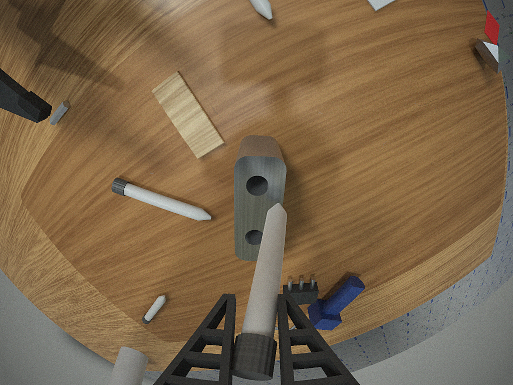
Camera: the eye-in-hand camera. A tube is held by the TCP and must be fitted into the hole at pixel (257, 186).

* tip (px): [278, 205]
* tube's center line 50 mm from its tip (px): [267, 277]
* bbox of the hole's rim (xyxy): [246, 175, 268, 195]
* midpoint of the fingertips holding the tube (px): [256, 298]
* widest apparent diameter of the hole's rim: 22 px
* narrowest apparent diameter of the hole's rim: 20 px
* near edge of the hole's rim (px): [256, 175]
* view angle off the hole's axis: 25.9°
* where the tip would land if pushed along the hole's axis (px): [277, 202]
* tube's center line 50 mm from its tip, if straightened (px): [288, 272]
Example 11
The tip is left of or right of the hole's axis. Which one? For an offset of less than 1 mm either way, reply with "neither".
right
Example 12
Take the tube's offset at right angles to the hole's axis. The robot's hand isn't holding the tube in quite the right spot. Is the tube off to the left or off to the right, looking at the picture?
It's off to the right.
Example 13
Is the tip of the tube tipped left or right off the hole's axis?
right
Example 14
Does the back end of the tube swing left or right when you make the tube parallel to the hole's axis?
right
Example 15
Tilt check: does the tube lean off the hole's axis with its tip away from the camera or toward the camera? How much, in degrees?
toward, 2.7°
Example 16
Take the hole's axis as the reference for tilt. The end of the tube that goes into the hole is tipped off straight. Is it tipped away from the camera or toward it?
toward
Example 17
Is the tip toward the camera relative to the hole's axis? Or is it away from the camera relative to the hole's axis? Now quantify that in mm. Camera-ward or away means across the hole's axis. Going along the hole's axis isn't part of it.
away, 12 mm
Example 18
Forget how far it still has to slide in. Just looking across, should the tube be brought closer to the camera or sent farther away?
closer
